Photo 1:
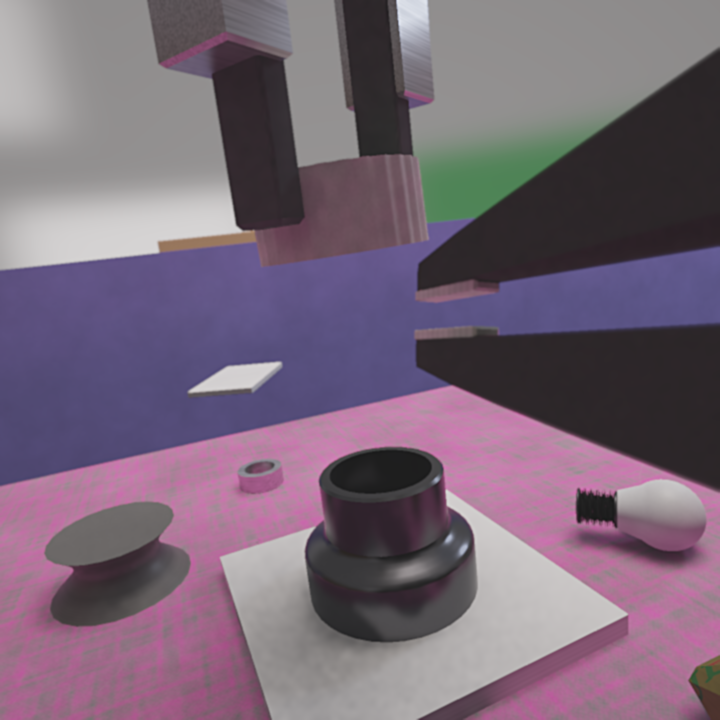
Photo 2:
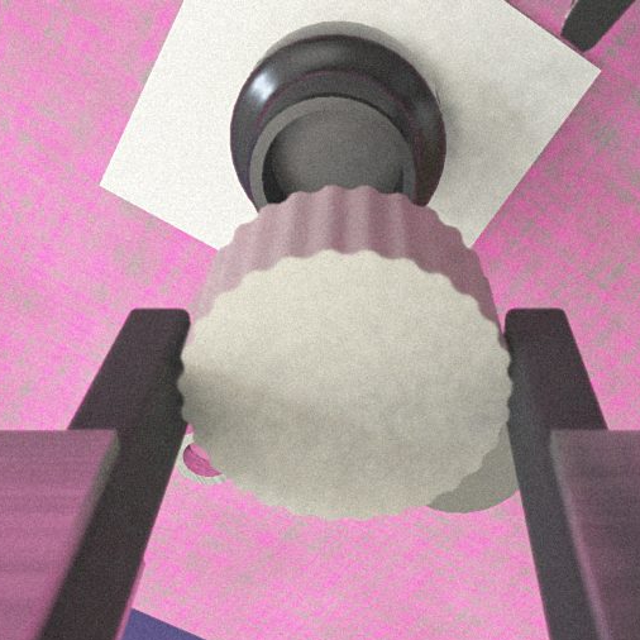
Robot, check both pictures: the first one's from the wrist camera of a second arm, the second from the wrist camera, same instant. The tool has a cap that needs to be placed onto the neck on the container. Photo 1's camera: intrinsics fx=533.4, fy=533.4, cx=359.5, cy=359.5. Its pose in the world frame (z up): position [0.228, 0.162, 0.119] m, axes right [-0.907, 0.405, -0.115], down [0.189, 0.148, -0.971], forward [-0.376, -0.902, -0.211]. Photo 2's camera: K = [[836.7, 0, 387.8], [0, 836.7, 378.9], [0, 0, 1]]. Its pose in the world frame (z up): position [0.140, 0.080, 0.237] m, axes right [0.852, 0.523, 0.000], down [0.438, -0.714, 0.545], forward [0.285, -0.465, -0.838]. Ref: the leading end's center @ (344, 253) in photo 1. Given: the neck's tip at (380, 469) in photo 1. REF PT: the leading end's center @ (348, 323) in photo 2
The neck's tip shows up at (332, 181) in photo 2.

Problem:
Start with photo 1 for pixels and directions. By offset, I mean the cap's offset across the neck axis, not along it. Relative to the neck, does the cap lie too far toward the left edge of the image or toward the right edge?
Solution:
It lies too far toward the left edge.

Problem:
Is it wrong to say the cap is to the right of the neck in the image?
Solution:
Yes

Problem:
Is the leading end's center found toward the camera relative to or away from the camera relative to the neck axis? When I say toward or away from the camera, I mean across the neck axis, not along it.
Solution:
toward

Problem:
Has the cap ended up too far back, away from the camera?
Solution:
No

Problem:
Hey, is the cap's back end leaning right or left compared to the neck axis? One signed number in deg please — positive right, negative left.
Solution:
-2
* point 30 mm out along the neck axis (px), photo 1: (370, 380)
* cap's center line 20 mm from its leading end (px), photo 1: (333, 180)
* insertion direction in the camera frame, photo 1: [0.11, 0.97, 0.21]
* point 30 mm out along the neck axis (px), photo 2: (324, 232)
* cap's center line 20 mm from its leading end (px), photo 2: (347, 394)
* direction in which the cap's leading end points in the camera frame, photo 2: [-0.03, -0.57, 0.82]
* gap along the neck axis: 69.3 mm
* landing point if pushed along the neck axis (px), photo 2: (360, 178)
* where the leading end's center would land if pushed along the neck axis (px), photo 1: (371, 478)

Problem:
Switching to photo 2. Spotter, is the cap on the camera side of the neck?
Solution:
Yes

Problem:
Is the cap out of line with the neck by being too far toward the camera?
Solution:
Yes

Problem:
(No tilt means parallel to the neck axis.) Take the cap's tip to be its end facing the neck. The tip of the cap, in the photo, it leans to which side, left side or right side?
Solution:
left

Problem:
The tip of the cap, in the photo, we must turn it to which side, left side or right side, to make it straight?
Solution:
right
